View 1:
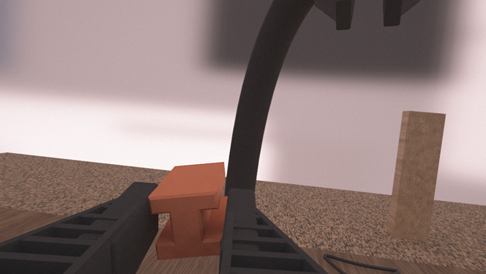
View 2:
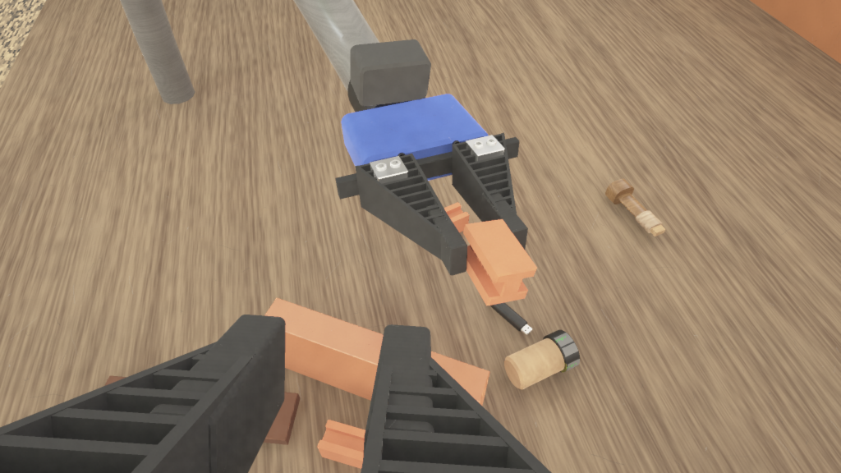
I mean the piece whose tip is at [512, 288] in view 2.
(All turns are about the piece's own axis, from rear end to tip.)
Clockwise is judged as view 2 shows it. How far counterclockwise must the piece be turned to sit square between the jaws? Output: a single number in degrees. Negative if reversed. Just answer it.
+9
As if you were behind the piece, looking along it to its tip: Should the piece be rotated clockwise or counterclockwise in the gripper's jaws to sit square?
Clockwise
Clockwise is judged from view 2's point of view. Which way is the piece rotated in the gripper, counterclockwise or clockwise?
Clockwise
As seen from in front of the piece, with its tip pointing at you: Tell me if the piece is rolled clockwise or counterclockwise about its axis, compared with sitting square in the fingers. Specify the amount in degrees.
Clockwise, 9°
